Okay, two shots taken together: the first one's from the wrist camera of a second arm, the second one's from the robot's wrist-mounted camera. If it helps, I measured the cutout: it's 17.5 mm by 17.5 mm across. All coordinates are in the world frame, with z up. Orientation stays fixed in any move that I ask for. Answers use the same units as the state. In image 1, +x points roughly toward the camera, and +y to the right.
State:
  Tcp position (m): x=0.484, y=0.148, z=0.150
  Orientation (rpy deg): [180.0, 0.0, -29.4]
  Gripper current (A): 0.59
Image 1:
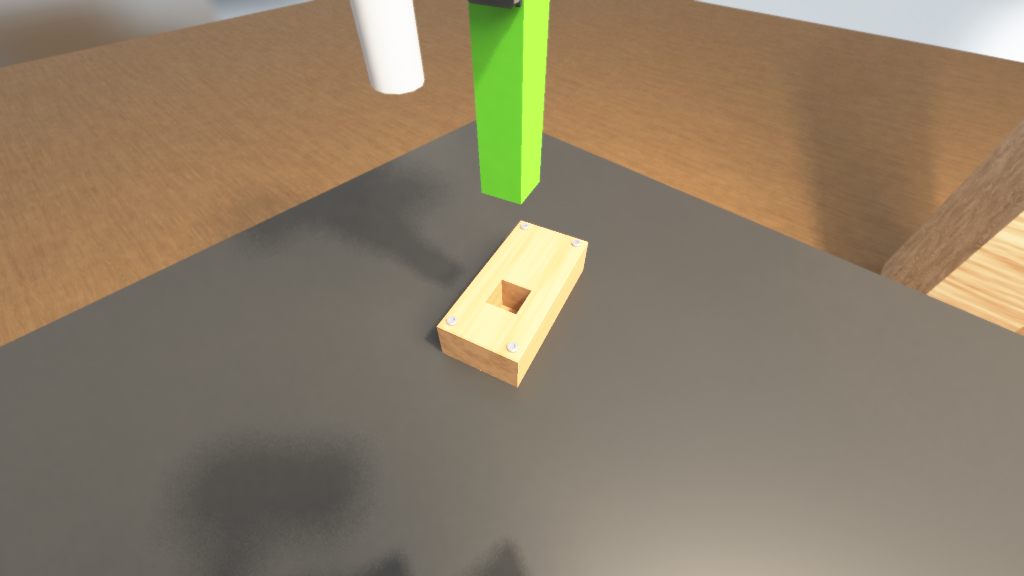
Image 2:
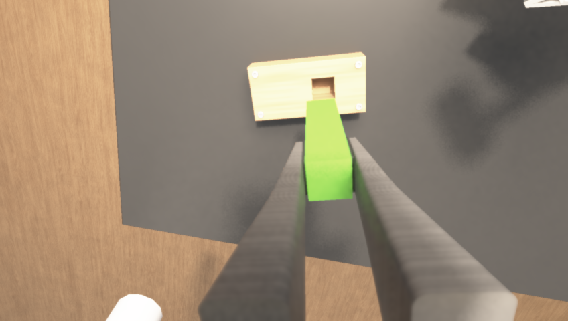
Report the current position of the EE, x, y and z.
x=0.484, y=0.148, z=0.150

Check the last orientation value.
[180.0, 0.0, -29.4]
